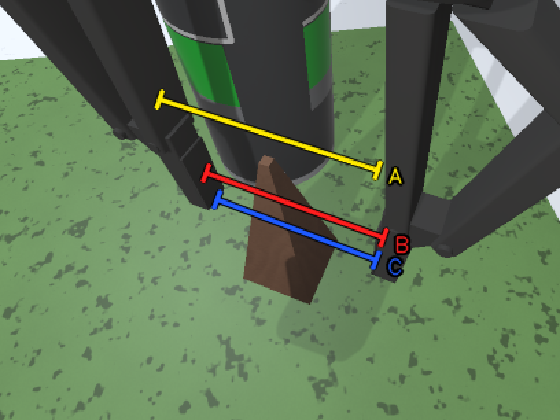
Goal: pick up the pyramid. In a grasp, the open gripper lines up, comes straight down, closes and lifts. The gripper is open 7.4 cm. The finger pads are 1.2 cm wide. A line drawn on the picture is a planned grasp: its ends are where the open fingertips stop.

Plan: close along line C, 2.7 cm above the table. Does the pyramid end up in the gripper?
Yes.
